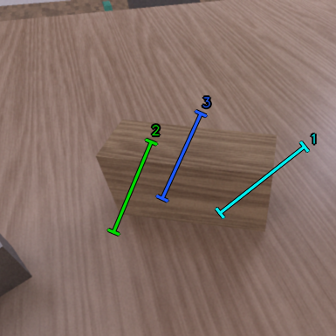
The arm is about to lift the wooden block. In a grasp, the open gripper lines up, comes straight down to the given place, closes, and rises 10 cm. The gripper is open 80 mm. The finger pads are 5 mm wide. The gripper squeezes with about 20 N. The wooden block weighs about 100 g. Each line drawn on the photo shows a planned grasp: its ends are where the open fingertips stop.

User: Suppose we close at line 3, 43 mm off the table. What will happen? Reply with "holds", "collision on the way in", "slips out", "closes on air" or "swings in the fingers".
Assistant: holds
